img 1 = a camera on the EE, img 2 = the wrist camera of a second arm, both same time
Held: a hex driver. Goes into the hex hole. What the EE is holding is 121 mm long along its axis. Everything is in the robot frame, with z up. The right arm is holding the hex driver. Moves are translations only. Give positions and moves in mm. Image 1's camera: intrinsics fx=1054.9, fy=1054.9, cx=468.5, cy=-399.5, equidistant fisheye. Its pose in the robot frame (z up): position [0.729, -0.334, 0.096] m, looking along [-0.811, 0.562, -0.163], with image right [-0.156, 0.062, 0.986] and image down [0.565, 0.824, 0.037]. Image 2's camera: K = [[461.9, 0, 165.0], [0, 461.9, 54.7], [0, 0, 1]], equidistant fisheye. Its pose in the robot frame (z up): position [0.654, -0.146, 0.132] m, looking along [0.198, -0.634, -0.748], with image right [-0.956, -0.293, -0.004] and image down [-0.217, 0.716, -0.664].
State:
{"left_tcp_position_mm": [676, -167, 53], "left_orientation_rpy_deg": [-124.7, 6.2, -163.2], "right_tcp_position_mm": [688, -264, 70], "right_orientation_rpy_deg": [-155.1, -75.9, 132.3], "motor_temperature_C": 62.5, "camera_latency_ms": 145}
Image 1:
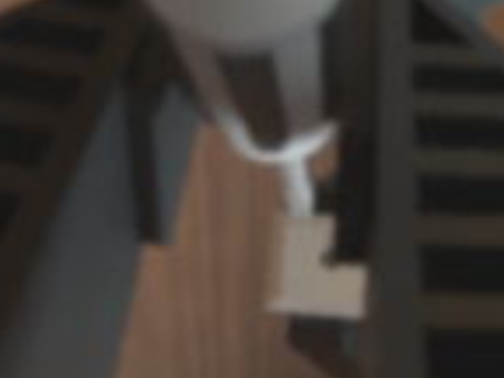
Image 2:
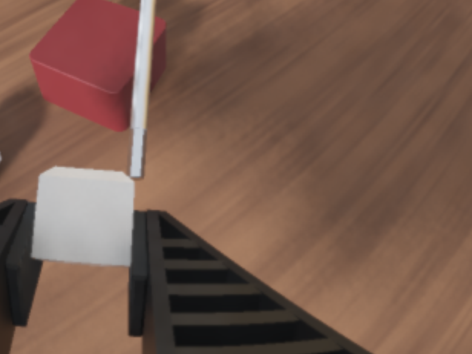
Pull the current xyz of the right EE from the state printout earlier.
[688, -264, 70]
